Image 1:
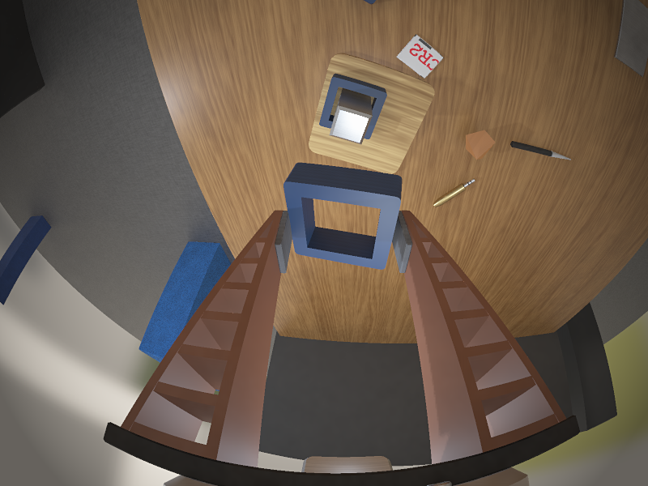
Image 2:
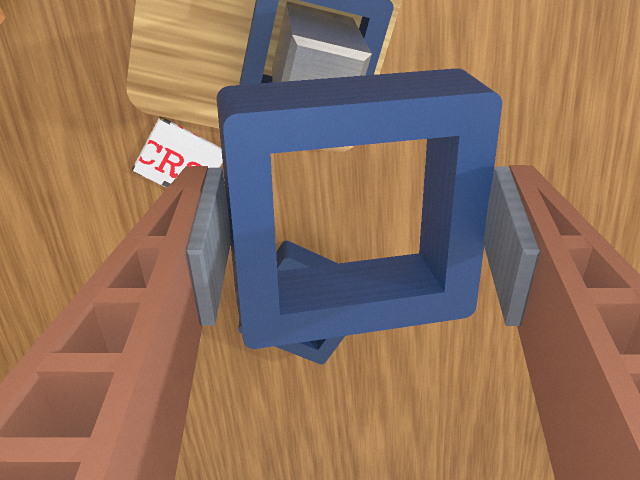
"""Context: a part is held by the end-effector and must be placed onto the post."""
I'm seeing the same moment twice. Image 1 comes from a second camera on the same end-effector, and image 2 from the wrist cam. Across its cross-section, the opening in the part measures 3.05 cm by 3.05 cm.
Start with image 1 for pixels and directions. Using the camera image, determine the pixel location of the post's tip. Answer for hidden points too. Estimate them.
(350, 126)
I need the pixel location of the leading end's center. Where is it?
(346, 208)
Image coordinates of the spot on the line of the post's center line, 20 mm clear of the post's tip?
(348, 139)
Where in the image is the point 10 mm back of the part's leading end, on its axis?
(341, 223)
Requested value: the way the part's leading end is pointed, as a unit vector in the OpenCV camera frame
[0.24, -0.73, 0.64]
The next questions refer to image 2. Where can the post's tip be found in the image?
(322, 85)
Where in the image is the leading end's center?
(345, 193)
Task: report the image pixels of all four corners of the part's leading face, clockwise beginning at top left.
(215, 86), (468, 66), (448, 276), (236, 305)
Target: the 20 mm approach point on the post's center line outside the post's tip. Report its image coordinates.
(328, 109)
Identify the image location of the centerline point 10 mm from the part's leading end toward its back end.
(359, 218)
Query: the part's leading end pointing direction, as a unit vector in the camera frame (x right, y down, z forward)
[-0.21, -0.49, 0.85]
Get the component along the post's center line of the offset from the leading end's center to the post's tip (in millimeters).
78 mm
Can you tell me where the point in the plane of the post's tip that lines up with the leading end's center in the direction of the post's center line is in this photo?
(315, 68)
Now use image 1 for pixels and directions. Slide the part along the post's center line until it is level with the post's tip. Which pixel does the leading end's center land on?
(352, 133)
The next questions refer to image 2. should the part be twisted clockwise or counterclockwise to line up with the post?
clockwise
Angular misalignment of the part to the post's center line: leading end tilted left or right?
left
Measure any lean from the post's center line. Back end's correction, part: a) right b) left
b
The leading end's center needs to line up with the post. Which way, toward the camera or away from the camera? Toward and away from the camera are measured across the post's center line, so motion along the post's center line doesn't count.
away
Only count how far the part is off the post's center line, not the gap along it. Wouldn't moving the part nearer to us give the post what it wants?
No
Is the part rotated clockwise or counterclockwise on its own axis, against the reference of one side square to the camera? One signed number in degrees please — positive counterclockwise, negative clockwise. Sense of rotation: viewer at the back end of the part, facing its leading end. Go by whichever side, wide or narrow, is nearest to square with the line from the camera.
-26
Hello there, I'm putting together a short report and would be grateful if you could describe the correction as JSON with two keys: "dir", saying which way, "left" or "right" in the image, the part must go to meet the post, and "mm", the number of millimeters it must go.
{"dir": "right", "mm": 1}
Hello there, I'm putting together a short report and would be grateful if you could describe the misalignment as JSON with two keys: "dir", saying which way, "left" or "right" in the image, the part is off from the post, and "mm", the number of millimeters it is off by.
{"dir": "left", "mm": 1}
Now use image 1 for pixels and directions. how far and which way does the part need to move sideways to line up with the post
2 mm left
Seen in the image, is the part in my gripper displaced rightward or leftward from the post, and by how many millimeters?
Rightward, 2 mm
